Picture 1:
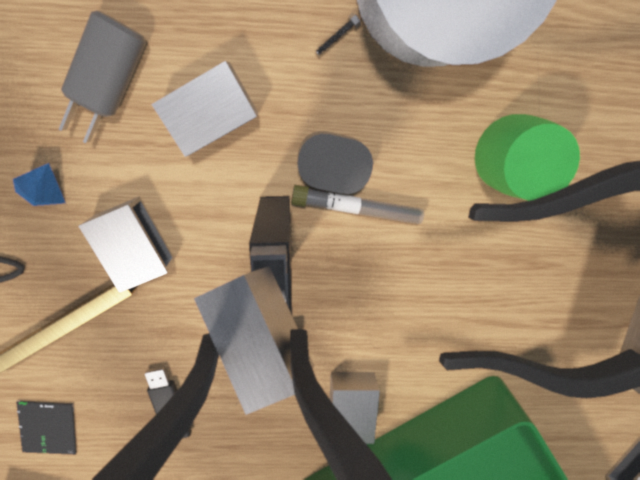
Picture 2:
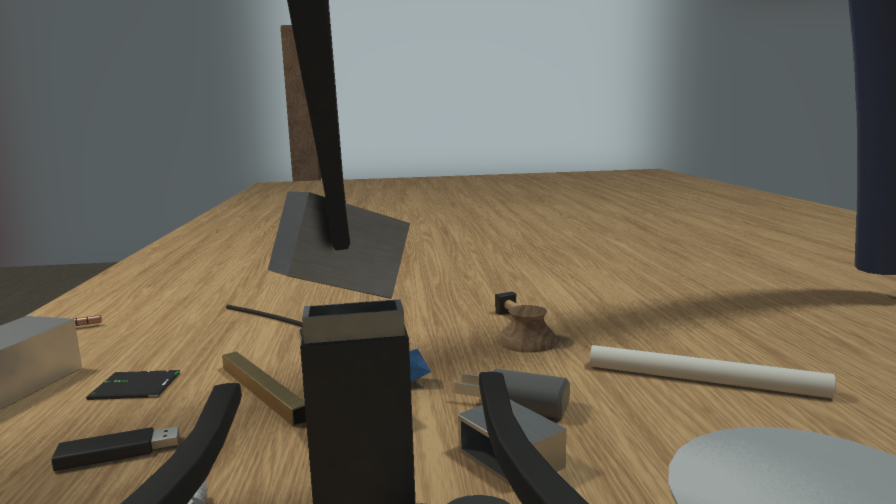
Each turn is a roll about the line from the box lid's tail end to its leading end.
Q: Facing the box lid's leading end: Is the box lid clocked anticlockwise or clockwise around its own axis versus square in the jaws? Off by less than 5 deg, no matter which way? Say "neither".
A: clockwise
